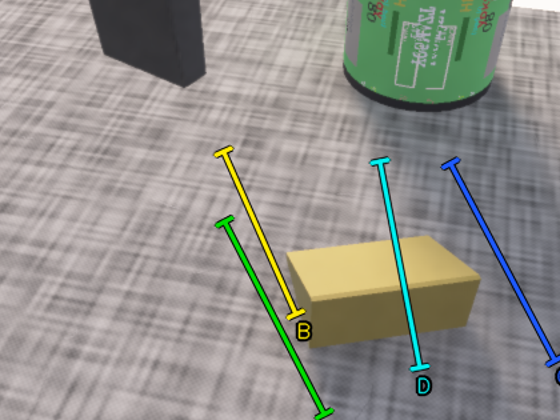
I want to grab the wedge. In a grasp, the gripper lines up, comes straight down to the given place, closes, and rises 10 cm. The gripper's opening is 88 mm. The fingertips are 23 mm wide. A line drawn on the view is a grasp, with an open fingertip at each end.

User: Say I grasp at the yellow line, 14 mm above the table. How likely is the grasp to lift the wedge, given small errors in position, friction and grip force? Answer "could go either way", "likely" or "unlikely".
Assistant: unlikely
